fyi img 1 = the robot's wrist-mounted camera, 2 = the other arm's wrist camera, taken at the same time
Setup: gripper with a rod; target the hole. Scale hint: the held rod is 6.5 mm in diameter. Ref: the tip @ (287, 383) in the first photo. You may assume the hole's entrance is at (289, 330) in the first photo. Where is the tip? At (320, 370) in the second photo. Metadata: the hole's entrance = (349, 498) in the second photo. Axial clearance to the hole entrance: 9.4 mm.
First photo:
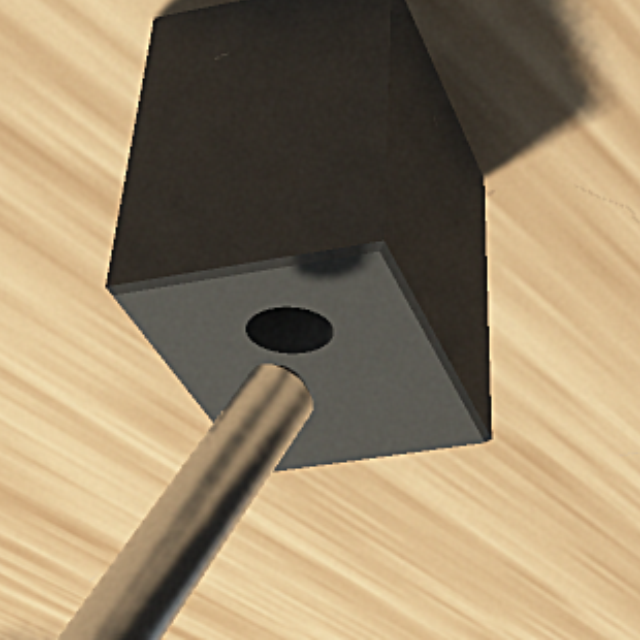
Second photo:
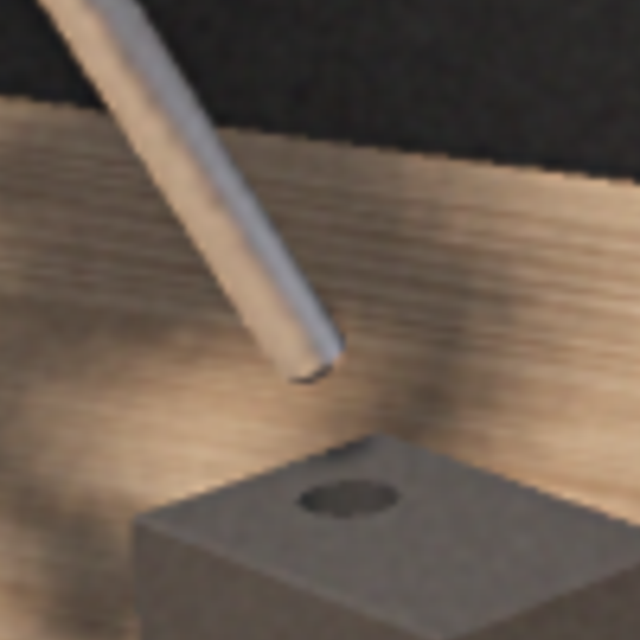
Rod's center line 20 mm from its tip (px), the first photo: (162, 563)
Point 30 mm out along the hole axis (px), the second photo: (334, 164)
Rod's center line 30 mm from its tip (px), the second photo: (137, 77)
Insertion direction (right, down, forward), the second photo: [-0.03, 0.95, 0.31]
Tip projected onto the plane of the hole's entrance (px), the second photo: (325, 471)
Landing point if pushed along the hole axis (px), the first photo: (294, 291)
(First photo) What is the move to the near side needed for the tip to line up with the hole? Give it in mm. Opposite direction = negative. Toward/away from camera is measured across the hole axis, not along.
-7.0
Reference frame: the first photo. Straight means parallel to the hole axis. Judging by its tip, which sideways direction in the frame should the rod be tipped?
Left
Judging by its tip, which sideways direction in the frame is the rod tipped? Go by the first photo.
Right
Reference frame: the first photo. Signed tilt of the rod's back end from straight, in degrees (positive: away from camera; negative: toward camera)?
-10.2°
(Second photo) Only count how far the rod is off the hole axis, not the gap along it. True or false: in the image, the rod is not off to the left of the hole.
False
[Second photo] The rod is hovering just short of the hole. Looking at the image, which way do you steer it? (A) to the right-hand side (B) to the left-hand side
A
